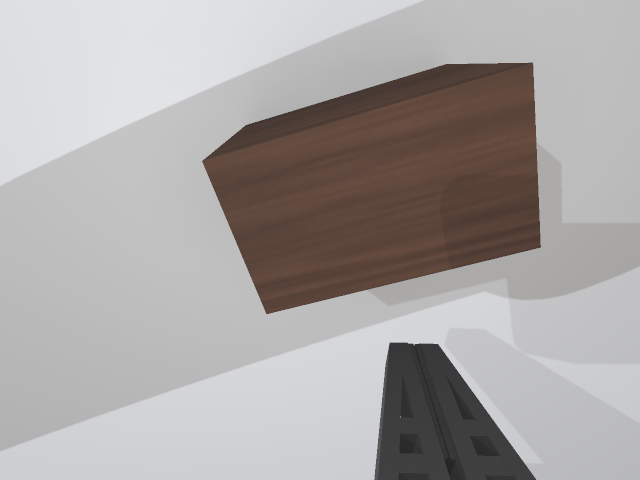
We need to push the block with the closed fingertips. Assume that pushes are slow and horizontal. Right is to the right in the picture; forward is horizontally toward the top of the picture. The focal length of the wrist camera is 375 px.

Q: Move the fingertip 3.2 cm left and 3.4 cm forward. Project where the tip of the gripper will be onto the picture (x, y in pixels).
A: (275, 227)

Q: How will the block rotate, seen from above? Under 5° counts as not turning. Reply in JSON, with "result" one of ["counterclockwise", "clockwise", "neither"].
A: {"result": "clockwise"}

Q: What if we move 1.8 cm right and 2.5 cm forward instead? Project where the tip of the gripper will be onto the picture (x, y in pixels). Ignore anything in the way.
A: (506, 263)

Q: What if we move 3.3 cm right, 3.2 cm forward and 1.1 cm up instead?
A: (618, 257)
